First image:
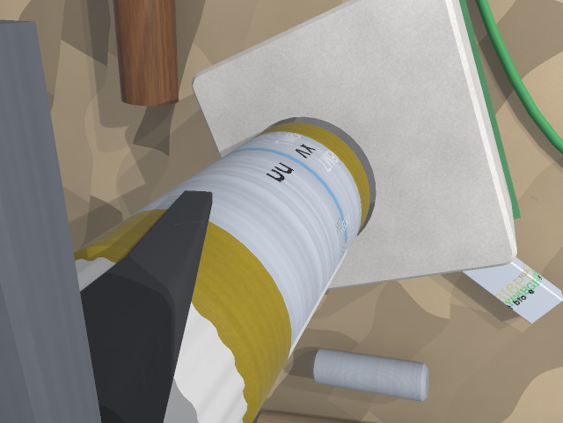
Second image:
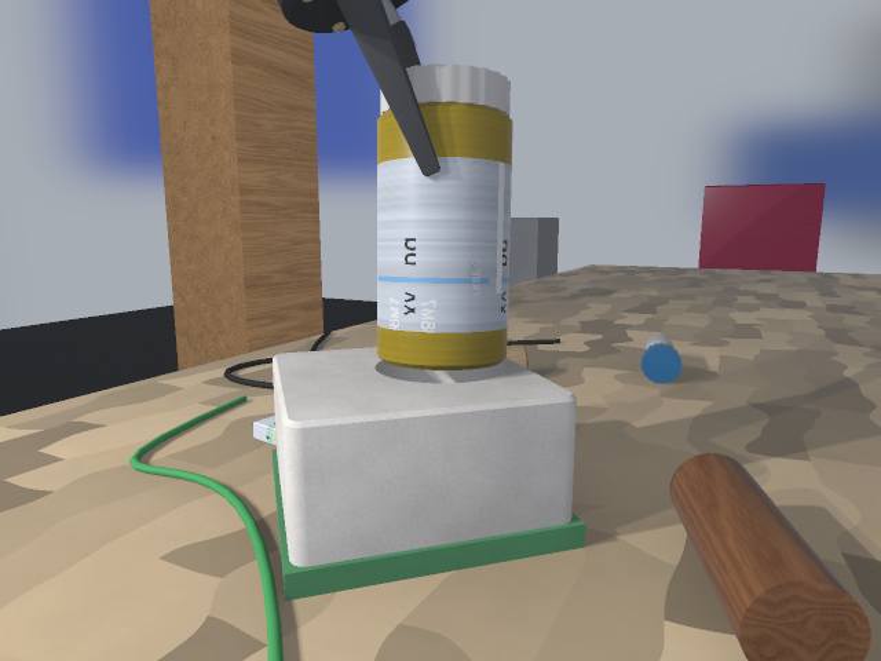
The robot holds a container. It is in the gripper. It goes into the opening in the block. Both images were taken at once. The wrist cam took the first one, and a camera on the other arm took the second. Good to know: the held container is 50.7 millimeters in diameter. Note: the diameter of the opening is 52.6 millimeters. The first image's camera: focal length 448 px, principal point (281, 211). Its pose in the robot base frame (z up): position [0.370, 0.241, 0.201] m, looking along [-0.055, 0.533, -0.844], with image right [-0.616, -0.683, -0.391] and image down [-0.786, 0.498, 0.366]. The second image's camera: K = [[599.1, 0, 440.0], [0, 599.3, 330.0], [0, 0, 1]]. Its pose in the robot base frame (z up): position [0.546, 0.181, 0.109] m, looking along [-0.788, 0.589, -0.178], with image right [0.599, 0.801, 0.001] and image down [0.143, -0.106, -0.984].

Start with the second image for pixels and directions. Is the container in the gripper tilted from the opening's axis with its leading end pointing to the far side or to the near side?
Near side
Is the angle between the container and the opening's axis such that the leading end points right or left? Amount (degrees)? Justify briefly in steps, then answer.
Leading end at (442, 359)
50 mm back along its center line: (443, 230)
If it were straight, that would be at (442, 230)
The difference has a component of 1.4 px right
At about 2.63 px/mm, that's 1.4 / 2.63 = 0.5 mm
Its rear end leans asin(0.5 / 50) = 1° that way, so its leading end points left
Final answer: 1° left
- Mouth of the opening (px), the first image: (305, 187)
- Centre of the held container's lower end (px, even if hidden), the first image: (303, 188)
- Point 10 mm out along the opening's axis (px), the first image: (296, 196)
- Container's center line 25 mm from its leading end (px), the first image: (275, 218)
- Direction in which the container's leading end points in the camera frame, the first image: [0.40, -0.42, 0.82]
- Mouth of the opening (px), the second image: (442, 365)
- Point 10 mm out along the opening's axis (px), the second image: (442, 340)
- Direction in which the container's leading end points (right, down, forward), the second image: [-0.01, 0.99, 0.12]
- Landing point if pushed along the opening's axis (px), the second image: (442, 366)
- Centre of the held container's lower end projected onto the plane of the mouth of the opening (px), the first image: (305, 186)
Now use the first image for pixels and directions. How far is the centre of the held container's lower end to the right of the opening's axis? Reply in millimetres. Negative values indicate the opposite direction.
0.0
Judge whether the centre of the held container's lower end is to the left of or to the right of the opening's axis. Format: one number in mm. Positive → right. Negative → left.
0.0
